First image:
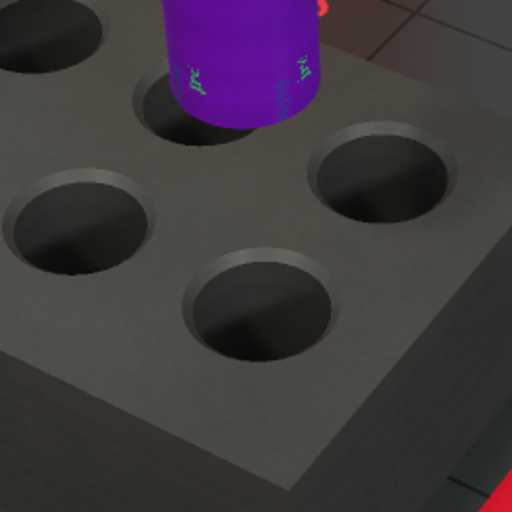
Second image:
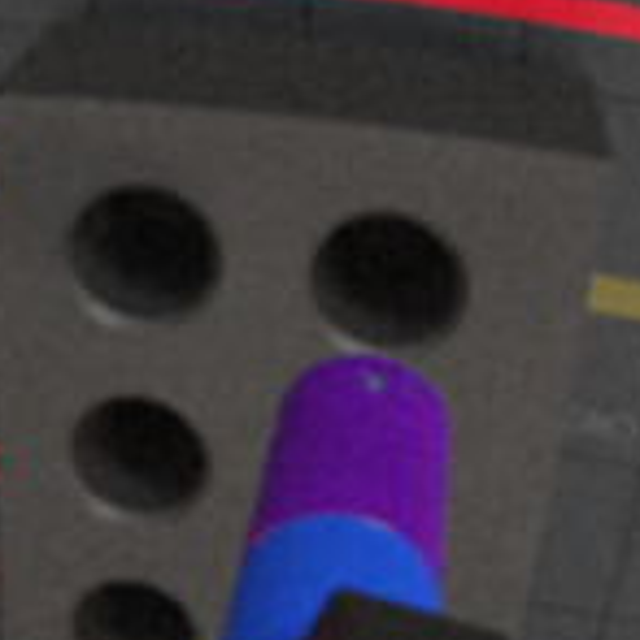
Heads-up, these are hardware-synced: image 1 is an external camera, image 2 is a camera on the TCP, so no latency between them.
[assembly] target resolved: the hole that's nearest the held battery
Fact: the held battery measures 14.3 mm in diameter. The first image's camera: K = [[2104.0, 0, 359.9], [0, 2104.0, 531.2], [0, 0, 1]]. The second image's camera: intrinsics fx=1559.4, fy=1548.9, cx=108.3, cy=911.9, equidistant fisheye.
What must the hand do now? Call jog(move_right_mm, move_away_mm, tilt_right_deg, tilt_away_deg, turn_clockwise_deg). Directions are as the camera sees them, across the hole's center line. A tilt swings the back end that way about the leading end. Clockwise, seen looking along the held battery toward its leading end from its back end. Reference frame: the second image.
jog(0.1, -0.1, 0, 0, 0)
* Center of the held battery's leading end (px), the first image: (246, 82)
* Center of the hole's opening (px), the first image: (261, 303)
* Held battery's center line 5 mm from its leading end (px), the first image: (243, 39)
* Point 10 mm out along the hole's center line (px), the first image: (256, 234)
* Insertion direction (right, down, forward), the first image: [0.01, 0.62, 0.79]
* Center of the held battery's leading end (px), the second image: (362, 429)
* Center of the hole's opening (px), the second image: (383, 286)
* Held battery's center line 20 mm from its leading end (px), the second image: (342, 561)
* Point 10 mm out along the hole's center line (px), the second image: (378, 328)
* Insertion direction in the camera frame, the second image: [0.20, -0.72, 0.66]
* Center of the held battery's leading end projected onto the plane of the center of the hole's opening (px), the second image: (382, 286)
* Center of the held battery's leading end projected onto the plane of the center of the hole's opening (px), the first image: (261, 302)
